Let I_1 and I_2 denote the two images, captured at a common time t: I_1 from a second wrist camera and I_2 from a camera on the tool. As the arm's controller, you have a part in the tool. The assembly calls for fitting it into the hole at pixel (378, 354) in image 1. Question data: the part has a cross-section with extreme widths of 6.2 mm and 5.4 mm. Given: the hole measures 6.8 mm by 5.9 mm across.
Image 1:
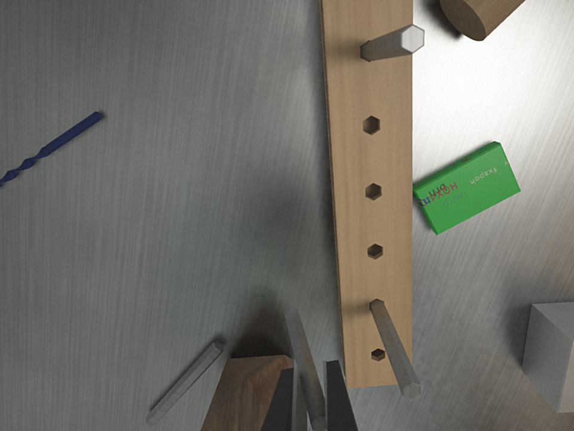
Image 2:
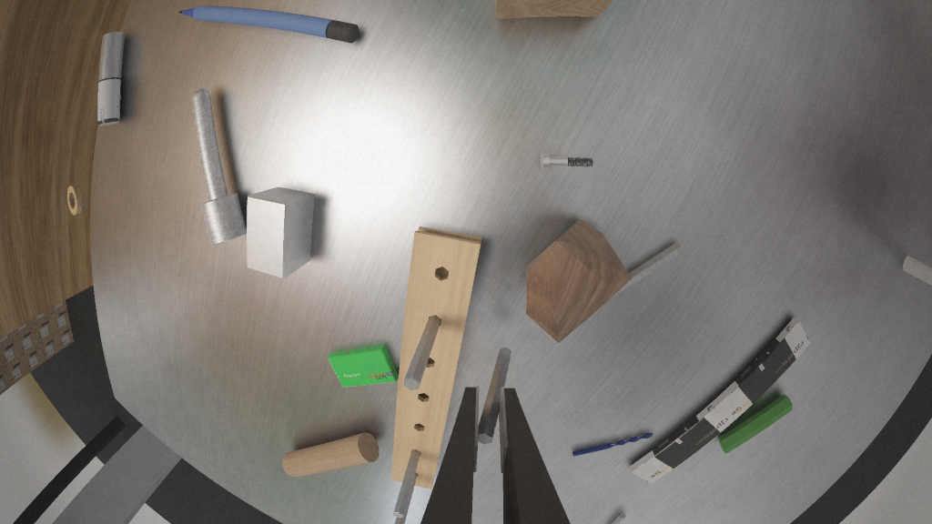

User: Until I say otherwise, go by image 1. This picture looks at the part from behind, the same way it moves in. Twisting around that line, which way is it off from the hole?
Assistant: Counterclockwise.
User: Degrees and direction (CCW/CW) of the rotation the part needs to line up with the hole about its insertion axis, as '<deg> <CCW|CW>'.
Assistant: 9 CW
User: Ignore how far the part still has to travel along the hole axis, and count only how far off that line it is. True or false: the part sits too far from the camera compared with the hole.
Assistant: False
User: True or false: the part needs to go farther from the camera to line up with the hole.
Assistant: True
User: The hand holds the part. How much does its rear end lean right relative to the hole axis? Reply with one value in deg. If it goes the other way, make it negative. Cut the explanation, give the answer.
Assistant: 7
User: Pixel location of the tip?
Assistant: (291, 312)
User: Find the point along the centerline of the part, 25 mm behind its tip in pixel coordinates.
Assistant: (302, 353)
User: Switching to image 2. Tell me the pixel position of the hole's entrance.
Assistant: (441, 273)
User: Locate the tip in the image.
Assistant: (505, 352)
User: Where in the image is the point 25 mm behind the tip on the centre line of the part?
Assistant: (497, 386)
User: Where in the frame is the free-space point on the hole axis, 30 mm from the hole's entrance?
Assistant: (428, 304)
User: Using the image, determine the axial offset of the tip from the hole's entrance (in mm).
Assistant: 7.0
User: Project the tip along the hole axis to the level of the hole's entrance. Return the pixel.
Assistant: (505, 344)
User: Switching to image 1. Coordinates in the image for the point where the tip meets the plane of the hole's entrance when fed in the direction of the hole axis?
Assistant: (291, 303)
